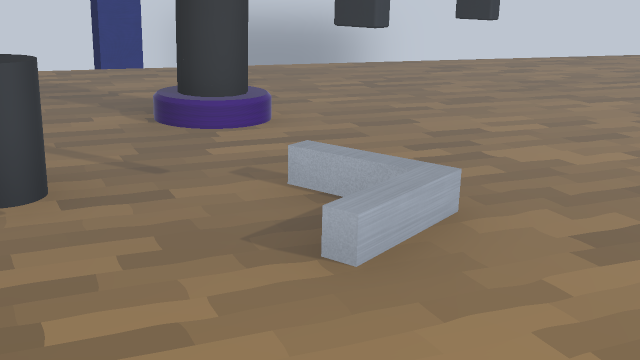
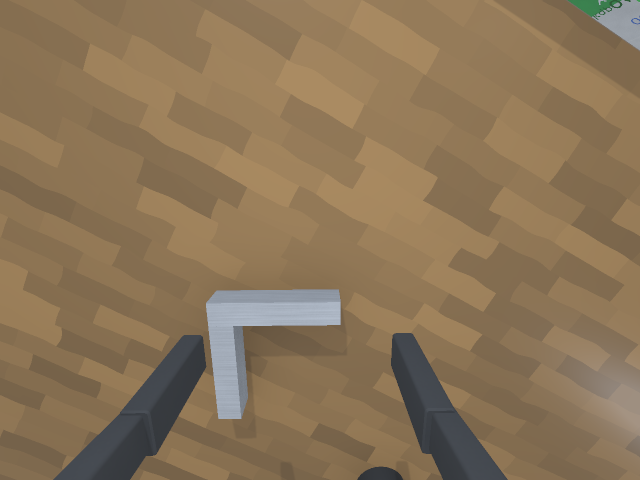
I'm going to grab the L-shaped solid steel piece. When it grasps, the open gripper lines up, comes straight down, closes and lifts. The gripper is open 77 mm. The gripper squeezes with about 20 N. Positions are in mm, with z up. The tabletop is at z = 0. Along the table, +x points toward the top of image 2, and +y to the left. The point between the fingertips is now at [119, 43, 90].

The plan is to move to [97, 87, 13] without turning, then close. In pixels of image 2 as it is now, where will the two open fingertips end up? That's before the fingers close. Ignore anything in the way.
[185, 311] and [298, 310]

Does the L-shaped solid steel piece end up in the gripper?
No
